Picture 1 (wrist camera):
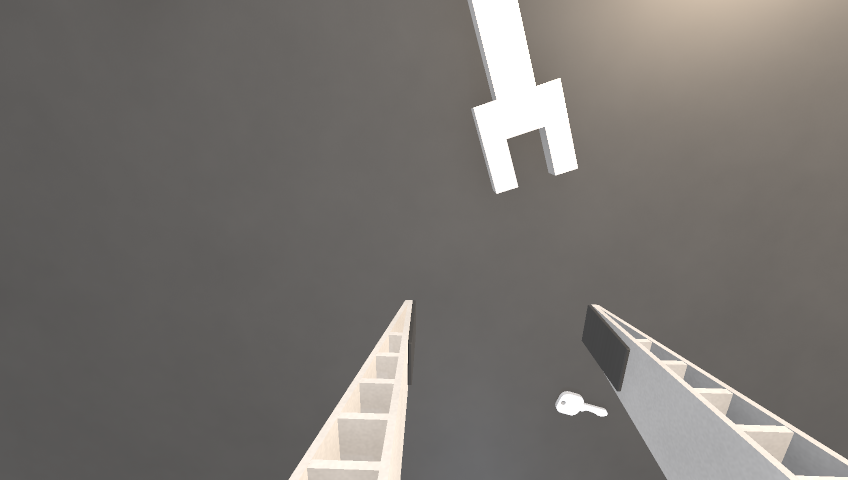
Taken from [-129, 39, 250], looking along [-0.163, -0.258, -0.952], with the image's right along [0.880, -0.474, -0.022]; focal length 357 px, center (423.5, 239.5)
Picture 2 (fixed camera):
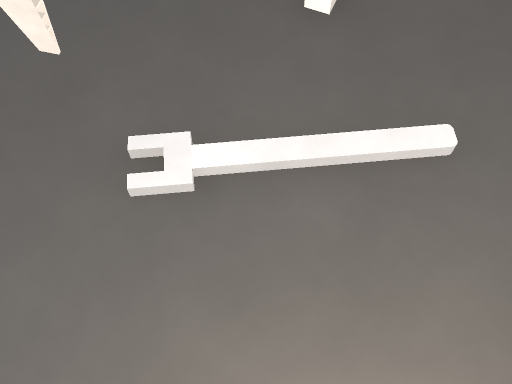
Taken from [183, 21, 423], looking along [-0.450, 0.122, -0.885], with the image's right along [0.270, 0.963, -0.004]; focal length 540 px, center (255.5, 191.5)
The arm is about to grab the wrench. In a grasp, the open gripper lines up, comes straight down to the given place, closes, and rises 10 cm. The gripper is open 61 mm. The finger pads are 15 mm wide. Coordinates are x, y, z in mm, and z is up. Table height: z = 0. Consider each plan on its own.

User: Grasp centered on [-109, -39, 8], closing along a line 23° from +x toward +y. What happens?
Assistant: The fingers miss it, and close on air.

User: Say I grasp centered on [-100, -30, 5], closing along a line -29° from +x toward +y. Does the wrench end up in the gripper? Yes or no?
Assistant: No
